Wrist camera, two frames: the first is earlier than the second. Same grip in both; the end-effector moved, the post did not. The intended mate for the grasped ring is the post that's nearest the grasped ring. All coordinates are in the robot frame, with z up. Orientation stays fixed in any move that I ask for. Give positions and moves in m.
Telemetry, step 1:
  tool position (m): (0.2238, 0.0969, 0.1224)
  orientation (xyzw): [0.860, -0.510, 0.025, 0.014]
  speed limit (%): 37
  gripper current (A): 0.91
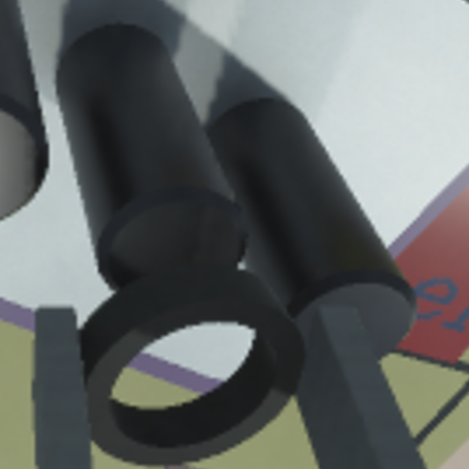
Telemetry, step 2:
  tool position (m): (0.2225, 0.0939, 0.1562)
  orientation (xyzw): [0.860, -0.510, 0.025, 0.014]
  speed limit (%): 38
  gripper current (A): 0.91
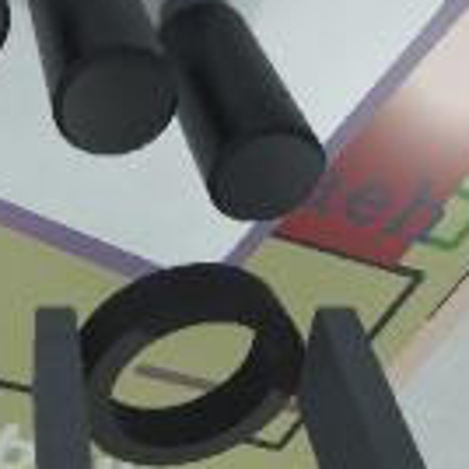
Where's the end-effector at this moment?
(0.2225, 0.0939, 0.1562)

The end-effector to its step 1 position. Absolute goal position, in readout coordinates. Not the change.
(0.2238, 0.0969, 0.1224)

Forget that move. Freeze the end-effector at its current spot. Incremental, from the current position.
(0.0000, 0.0000, 0.0000)

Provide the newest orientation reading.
[0.860, -0.510, 0.025, 0.014]
